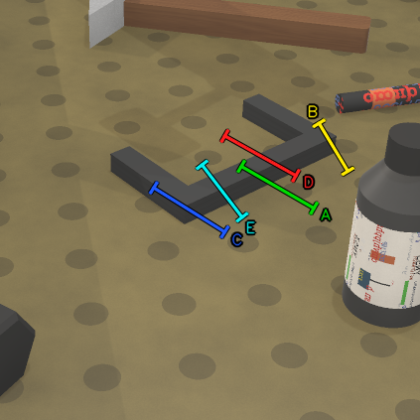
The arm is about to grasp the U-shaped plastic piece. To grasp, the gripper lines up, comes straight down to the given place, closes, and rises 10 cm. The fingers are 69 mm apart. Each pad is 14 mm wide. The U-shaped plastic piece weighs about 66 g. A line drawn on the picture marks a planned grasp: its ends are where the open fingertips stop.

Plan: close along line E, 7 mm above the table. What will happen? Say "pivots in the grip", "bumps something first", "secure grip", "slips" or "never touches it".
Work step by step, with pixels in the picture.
Open fingertips: [201, 164] and [242, 217]
Way in: clear.
The fingers overlap it by 9 mm from their tips.
Width at the pads: 22 mm
Once gripped, the pads press on it head-on.
Weight: about 66 g
Center of mass: [237, 161], 39 mm horizontally from the middle of where it's gripped
The pads can hold that.
Answer: secure grip
